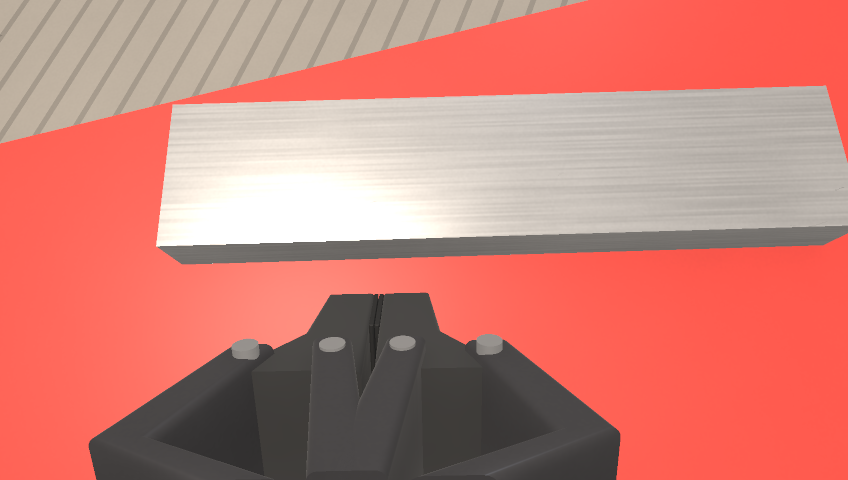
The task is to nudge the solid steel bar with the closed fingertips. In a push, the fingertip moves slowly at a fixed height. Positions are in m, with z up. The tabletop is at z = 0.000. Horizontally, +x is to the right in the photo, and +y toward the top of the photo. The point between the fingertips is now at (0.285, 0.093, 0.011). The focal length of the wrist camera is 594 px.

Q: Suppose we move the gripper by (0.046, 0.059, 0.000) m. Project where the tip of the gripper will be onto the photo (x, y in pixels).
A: (564, 109)

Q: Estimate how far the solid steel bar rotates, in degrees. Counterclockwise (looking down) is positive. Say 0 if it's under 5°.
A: 0

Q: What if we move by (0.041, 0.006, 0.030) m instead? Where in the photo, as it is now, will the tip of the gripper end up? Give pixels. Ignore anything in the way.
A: (597, 276)
